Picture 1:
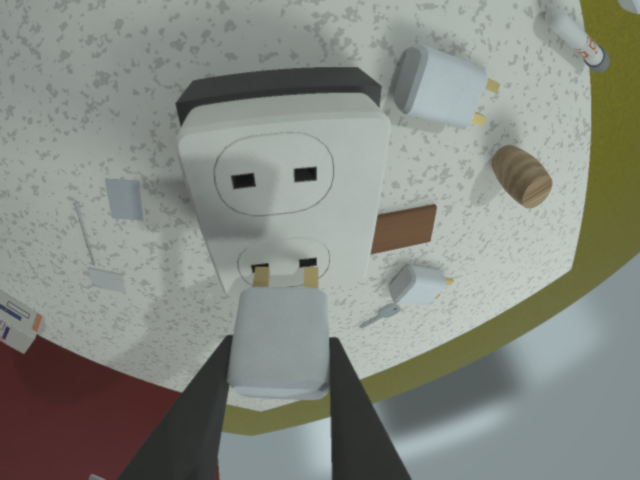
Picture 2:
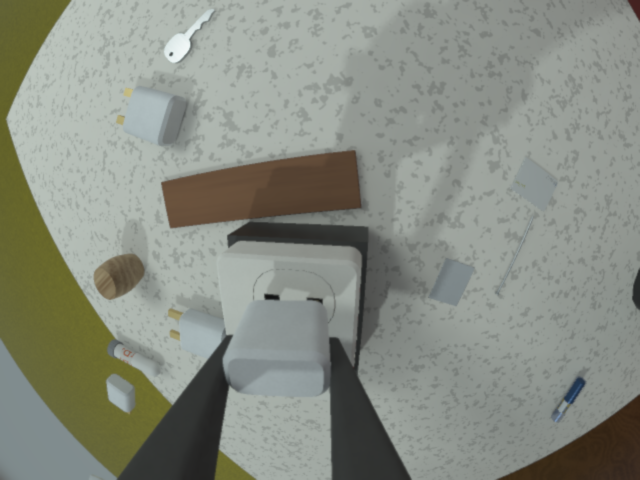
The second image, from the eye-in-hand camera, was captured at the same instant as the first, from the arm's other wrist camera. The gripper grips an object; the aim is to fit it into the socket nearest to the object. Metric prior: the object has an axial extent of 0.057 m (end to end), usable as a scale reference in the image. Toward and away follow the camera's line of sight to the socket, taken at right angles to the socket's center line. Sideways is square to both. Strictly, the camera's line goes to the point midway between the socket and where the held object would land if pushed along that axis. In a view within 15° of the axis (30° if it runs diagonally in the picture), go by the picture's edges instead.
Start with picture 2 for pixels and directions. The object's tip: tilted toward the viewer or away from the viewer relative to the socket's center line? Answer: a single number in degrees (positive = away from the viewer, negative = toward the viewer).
+6
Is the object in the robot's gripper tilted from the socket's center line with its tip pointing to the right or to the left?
Left
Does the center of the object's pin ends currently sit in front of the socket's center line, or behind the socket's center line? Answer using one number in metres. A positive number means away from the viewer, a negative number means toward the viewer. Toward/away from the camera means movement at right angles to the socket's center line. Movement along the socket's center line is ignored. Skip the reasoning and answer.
+0.0006
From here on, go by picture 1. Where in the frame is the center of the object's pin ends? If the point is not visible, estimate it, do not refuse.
(287, 268)
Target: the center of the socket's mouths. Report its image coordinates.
(284, 265)
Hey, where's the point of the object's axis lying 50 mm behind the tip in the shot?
(279, 376)
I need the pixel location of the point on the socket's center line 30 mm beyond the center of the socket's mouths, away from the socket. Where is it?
(290, 322)
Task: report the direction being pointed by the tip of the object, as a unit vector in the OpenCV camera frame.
[0.00, -0.74, 0.67]
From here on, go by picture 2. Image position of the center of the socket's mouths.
(293, 301)
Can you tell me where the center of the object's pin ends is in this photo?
(289, 303)
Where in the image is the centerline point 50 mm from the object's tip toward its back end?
(277, 366)
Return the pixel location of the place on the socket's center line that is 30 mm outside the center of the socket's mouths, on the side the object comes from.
(276, 334)
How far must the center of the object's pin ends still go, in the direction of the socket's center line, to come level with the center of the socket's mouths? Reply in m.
0.0024 m
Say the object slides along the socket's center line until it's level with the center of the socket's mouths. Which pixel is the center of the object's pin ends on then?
(290, 301)
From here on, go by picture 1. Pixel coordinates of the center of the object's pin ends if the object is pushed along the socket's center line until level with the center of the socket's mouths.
(286, 264)
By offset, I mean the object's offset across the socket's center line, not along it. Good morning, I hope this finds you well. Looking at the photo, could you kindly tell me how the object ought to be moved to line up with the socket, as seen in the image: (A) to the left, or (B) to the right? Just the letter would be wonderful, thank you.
A
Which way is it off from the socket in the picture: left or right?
Right
